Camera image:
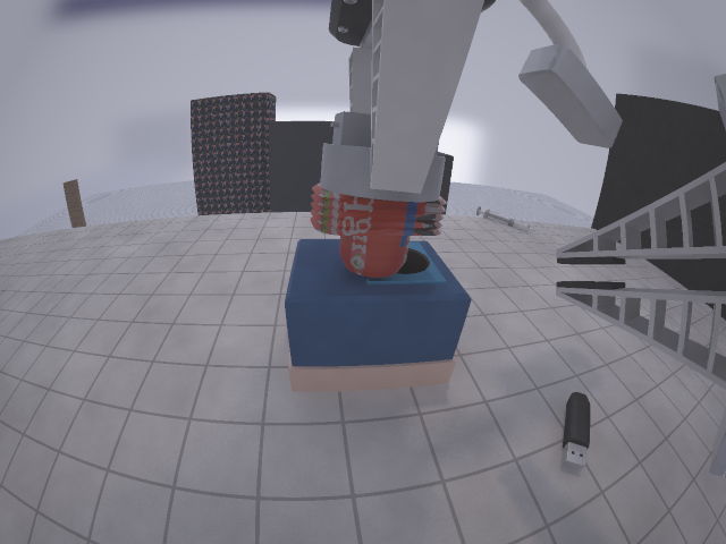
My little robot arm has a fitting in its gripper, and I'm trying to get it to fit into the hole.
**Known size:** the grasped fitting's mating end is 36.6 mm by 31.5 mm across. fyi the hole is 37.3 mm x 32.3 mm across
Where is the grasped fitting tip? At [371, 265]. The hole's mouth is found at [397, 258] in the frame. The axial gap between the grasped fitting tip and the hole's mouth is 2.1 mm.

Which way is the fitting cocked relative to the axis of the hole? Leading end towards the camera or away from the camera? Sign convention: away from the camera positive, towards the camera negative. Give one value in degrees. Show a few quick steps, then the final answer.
If it were straight, the fitting would be seen about 63° from end-on
It's seen about 67° from end-on
Its back end leans 67 - 63 = 4° away from the camera, so its leading end points towards the camera
=> -4
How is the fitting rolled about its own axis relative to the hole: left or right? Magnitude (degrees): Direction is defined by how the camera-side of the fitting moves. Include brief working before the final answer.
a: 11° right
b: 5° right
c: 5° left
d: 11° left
Across its leading end, its midline runs from [345, 266] to [396, 264]
Matched to the hole, that would run from [344, 264] to [397, 266]
So it's rolled about 11° right
=> a
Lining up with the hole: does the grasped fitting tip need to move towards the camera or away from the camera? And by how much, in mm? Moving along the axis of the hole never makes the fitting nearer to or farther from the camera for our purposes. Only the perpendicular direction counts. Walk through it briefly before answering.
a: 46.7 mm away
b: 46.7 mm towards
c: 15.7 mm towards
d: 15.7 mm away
Leading end at [371, 265], hole at [397, 258]
Gap along the axis ≈ 2.1 mm
Pushed straight in, it lands at [371, 269]
Its miss has a component of 13.8 px towards the camera
Scale that way ≈ 0.88 px/mm
Offset = 13.8 / 0.88 = 15.7 mm
=> d
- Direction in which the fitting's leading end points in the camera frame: [-0.10, 0.90, 0.42]
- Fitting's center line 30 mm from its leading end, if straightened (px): [376, 204]
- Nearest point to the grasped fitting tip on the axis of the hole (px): [398, 254]
